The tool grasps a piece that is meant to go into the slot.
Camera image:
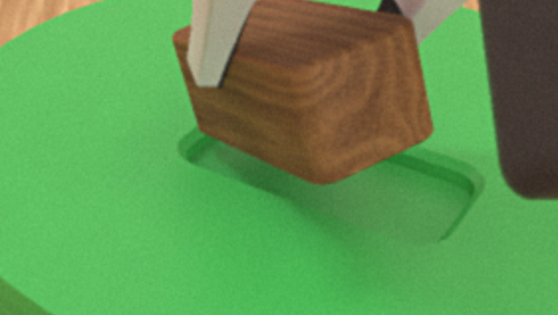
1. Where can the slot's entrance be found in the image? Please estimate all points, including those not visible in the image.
x=330, y=162

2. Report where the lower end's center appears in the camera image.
x=308, y=132

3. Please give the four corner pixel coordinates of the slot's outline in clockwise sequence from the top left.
x=173, y=151, x=249, y=94, x=485, y=173, x=431, y=246

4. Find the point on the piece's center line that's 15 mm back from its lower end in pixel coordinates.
x=291, y=66

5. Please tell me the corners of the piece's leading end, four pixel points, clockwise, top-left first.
x=197, y=130, x=296, y=88, x=439, y=134, x=322, y=189

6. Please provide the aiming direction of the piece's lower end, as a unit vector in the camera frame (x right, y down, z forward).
[0.23, 0.88, 0.42]

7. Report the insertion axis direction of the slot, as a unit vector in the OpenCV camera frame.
[-0.08, 0.81, 0.58]

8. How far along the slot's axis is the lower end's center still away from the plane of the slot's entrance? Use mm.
10.7 mm

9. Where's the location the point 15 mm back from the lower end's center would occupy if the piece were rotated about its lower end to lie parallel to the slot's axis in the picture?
x=314, y=69

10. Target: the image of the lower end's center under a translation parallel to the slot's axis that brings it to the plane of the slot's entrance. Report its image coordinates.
x=303, y=173

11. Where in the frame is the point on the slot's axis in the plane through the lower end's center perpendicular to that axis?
x=335, y=121

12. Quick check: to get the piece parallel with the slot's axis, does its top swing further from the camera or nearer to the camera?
nearer

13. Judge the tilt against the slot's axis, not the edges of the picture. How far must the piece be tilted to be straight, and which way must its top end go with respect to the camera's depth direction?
9 degrees, top end toward the camera

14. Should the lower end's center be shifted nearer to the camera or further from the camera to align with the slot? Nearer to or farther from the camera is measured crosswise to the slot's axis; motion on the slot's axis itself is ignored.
further

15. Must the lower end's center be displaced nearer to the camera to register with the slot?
no

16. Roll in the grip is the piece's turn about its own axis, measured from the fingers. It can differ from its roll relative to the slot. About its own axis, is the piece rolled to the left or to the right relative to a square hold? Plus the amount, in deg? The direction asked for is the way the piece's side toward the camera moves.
4 deg right

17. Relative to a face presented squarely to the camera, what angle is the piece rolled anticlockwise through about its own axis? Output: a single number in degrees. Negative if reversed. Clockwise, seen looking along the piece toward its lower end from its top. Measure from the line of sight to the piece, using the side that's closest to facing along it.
+26

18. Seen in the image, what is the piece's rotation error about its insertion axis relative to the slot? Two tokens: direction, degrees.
clockwise 31

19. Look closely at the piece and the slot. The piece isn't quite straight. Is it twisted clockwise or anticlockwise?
clockwise
